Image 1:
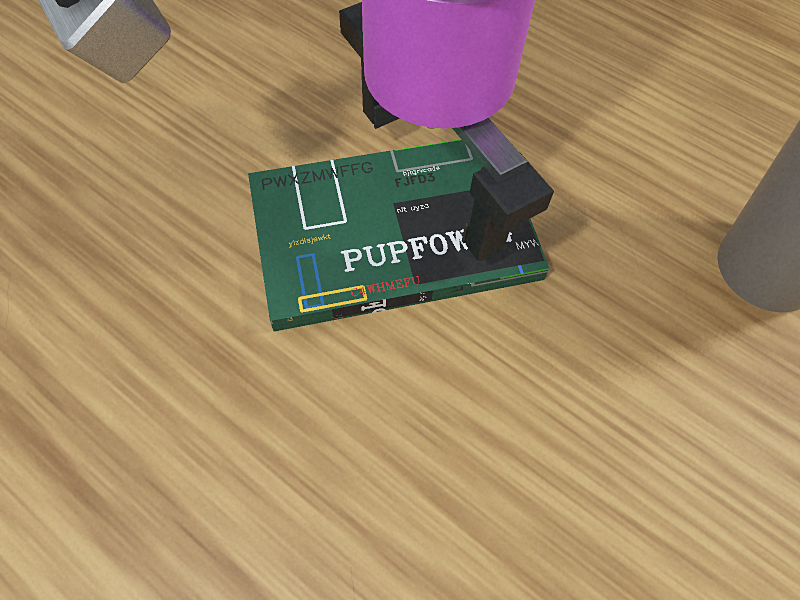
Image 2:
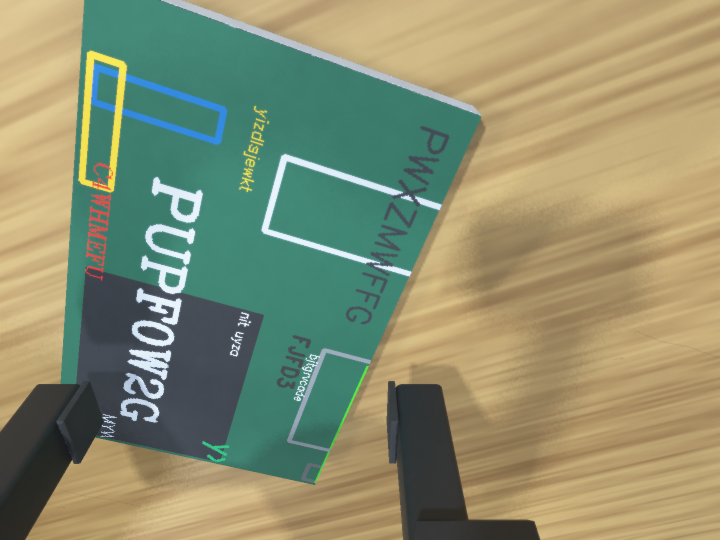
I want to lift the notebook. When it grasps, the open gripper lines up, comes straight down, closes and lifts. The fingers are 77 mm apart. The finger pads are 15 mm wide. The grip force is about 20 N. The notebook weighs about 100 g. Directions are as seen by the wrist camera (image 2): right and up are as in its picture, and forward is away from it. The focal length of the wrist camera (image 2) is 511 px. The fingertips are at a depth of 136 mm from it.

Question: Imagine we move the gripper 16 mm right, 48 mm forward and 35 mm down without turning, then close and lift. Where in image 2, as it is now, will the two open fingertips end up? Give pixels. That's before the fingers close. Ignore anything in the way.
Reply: [211, 463] and [425, 463]

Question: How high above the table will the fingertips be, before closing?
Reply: 3 mm

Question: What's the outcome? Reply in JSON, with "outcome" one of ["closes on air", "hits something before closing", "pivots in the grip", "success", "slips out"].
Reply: {"outcome": "slips out"}

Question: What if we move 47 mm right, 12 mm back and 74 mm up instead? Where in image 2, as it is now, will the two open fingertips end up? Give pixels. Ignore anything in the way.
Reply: [265, 108] and [582, 109]

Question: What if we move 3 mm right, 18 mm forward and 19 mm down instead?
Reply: [137, 448] and [393, 448]
